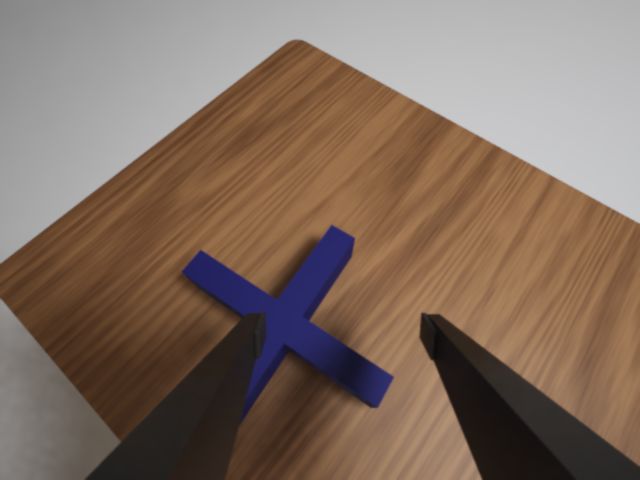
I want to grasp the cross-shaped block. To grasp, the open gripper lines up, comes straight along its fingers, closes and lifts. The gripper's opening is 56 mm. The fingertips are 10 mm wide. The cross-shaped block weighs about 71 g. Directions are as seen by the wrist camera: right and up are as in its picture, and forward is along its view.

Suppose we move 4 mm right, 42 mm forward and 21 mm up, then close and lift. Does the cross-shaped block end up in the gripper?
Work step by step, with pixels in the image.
Open fingertips: [288, 260] and [404, 261]
Their height above the table: 33 mm
Way in: clear.
Between the pads: nothing. They close 5 mm short of it.
Answer: No

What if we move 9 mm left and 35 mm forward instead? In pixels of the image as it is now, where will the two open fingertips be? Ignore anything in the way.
[258, 306] and [378, 306]

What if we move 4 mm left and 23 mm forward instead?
[264, 311] and [394, 312]

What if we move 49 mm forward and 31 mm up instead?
[281, 240] and [392, 240]

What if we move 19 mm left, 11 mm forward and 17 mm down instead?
[223, 361] and [365, 362]

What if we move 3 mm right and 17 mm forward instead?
[279, 314] and [415, 315]

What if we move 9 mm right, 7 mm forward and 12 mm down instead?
[292, 350] and [438, 351]
